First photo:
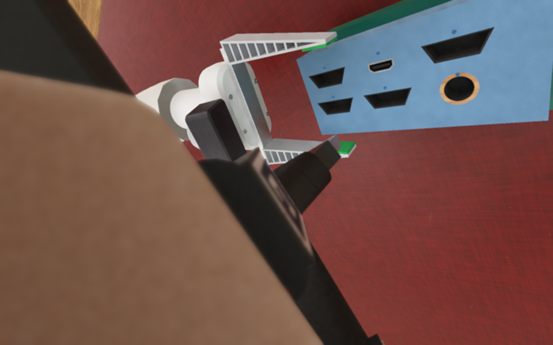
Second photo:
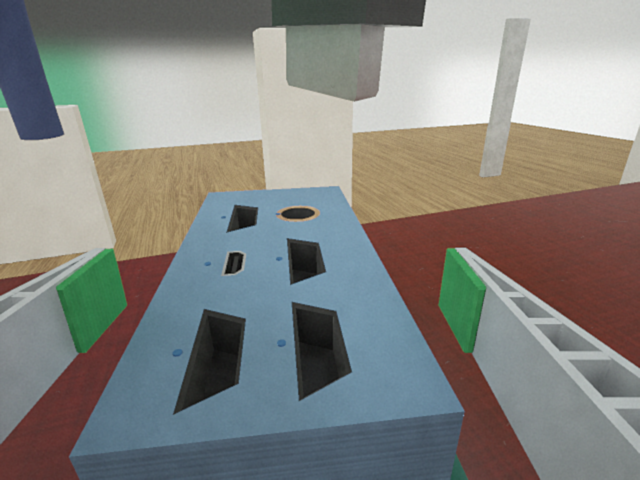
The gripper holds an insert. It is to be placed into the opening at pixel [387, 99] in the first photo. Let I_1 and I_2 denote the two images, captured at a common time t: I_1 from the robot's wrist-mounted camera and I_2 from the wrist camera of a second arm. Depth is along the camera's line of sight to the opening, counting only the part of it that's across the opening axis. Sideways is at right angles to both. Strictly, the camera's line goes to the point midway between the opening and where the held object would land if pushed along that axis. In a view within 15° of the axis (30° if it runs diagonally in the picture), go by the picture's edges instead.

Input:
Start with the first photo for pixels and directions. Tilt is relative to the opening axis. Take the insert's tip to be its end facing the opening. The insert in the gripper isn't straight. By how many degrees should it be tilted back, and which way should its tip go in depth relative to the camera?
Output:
4.5°, tip away from the camera
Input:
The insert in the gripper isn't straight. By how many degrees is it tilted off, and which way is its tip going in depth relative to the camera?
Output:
4.5°, tip toward the camera
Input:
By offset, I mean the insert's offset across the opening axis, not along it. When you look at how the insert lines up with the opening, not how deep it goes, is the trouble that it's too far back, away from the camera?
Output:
Yes
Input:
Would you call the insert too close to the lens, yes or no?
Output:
No
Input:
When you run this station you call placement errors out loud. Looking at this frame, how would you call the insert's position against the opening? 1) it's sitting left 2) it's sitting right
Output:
1
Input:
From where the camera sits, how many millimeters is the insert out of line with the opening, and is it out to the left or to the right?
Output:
7.6 mm, to the left
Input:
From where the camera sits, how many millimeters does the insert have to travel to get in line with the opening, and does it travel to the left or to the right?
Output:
7.6 mm, to the right
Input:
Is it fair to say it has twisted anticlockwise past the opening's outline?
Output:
Yes
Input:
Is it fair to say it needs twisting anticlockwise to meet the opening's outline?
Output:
No
